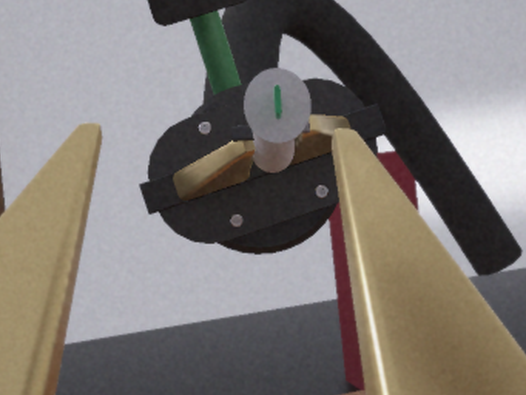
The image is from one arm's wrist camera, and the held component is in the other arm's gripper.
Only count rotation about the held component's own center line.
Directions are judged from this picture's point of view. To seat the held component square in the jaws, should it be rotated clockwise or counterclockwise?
counterclockwise
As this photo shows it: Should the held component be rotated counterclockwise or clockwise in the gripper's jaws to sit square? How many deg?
counterclockwise, 15 degrees
